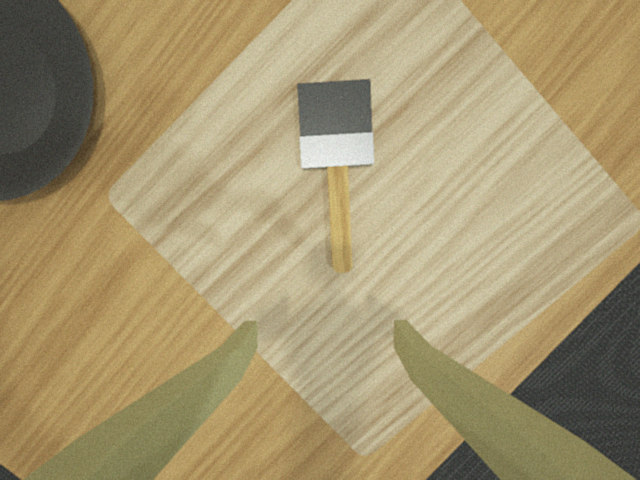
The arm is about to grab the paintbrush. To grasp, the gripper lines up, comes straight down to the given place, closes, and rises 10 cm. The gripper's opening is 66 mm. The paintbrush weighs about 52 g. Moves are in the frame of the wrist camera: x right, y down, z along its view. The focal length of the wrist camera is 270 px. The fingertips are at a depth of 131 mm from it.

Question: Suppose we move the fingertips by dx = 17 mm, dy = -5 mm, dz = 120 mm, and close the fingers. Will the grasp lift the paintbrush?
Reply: No.

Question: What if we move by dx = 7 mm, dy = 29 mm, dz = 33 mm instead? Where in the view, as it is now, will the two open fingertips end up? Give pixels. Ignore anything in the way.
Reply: (281, 363) and (390, 363)

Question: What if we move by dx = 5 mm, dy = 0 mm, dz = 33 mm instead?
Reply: (277, 315) and (386, 315)

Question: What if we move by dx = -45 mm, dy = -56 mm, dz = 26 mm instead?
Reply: (190, 223) and (303, 222)
